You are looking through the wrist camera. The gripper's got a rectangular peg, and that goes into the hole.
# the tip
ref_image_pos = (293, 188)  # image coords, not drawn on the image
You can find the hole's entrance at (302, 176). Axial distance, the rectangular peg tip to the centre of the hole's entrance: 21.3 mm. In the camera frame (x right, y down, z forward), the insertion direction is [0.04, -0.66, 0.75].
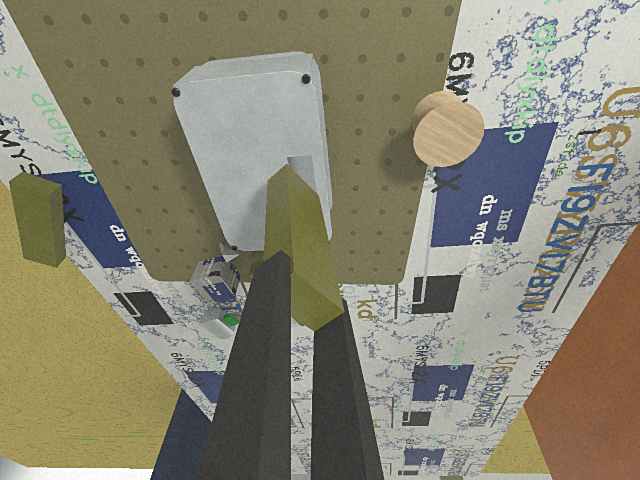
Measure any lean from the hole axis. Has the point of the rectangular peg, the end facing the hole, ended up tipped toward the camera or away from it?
Away from it
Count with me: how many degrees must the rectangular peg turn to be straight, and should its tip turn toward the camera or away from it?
8 degrees, toward the camera.
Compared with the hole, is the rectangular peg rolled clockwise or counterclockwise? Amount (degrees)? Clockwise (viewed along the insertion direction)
counterclockwise, 34°
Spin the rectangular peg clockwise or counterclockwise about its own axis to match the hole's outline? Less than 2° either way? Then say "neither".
clockwise
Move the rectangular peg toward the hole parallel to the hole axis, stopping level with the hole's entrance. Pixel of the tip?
(296, 172)
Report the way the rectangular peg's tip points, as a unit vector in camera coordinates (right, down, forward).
[-0.11, -0.58, 0.81]
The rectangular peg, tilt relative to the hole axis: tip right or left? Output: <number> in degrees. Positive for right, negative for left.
-7
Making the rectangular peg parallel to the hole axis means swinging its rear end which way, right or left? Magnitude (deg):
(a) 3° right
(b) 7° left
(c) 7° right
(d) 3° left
b
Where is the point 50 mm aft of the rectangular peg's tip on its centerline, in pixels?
(297, 226)
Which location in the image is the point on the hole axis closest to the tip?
(299, 192)
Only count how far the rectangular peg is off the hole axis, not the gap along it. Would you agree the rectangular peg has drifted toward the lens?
Yes
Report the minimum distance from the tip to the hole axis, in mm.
5.3 mm
